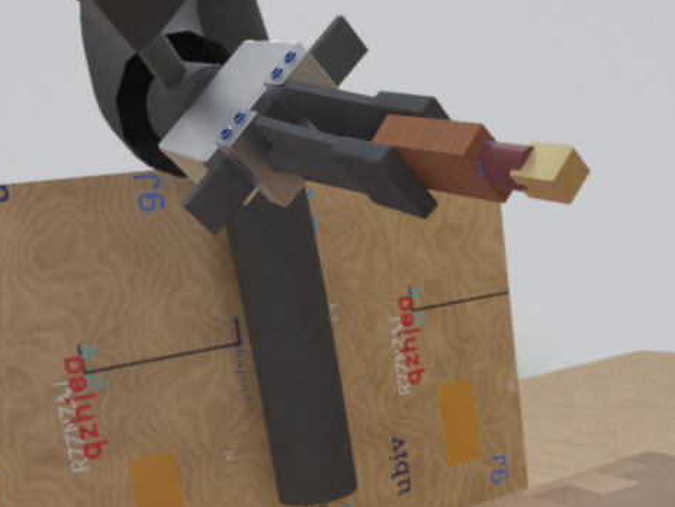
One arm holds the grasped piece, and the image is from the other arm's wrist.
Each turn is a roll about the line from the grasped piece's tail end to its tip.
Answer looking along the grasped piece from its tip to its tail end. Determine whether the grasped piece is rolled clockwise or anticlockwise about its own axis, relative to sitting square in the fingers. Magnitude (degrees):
anticlockwise, 6 deg

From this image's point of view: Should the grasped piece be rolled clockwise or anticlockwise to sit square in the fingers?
clockwise
